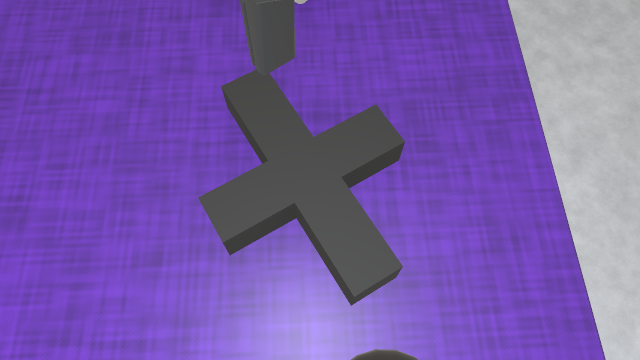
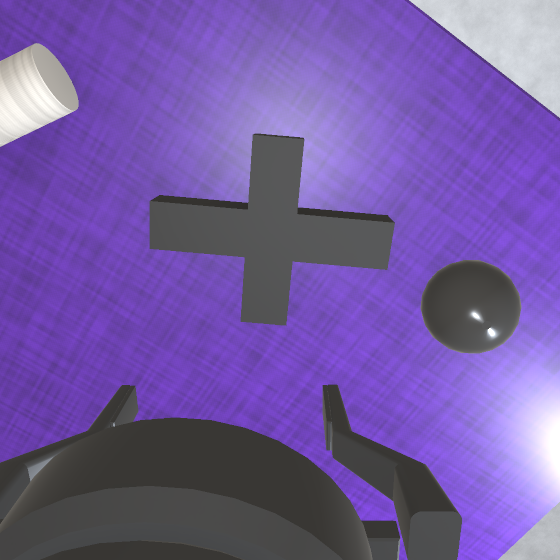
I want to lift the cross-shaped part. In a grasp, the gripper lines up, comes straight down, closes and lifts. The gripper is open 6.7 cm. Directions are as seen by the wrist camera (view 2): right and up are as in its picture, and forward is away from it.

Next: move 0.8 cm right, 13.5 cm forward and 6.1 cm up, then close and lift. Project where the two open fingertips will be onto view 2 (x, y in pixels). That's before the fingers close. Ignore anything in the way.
[210, 251] and [316, 249]

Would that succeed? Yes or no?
No

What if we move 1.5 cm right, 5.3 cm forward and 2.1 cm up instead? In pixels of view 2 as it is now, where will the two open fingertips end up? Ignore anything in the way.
[202, 326] and [345, 325]

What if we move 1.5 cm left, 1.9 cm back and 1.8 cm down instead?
[73, 466] and [279, 467]
